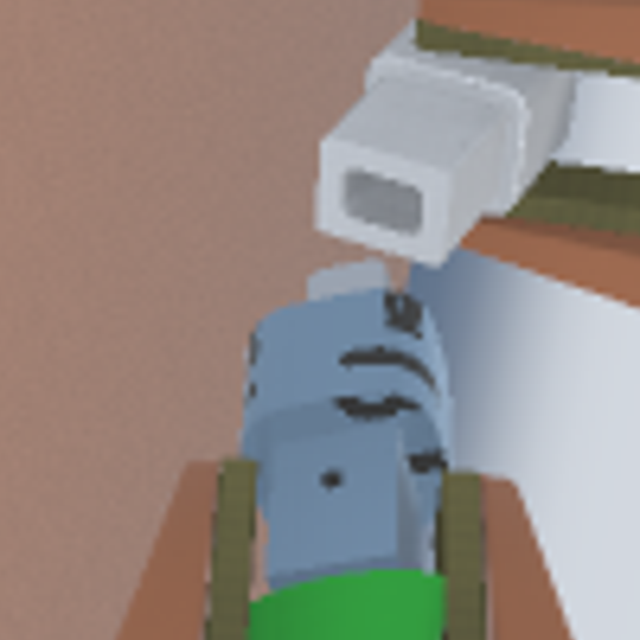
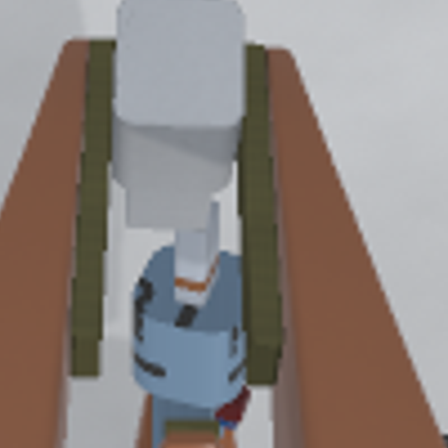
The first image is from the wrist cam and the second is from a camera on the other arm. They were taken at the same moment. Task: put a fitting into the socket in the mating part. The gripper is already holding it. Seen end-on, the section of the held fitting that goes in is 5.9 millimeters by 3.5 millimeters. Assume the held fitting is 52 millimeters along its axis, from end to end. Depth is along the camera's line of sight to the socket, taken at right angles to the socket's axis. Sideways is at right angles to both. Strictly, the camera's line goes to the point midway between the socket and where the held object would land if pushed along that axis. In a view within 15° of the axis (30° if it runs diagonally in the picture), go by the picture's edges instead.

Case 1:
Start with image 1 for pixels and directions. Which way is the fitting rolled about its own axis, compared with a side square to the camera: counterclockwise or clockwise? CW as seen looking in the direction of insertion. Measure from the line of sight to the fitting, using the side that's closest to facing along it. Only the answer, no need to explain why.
counterclockwise
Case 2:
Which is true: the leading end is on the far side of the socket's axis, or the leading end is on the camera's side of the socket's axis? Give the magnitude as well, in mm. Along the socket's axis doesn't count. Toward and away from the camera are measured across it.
far side, 2.8 mm
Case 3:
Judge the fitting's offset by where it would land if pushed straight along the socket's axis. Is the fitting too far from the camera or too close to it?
Too far from the camera, by 2.8 mm.
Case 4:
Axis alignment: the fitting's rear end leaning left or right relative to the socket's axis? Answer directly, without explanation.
right
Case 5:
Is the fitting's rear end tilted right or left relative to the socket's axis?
right
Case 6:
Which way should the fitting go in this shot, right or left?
It should go left.
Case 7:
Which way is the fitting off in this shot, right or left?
It's off to the right.
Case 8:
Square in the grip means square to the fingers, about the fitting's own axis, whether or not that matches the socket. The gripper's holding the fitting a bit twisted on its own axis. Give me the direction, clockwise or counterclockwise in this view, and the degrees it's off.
Counterclockwise, 18°
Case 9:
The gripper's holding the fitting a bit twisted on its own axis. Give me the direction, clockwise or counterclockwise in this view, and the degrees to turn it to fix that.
Clockwise, 18°
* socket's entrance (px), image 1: [381, 202]
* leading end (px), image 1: [350, 282]
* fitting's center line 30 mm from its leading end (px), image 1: [345, 560]
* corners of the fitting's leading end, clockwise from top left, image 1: [306, 271], [383, 255], [394, 293], [318, 308]
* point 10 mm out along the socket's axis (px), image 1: [324, 265]
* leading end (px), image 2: [198, 214]
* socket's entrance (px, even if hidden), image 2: [166, 182]
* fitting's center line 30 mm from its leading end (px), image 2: [192, 411]
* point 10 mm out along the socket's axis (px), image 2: [162, 224]
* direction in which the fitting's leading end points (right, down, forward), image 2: [-0.02, -0.82, -0.57]
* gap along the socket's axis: 6.0 mm
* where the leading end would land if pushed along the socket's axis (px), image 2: [202, 188]
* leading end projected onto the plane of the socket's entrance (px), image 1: [384, 244]
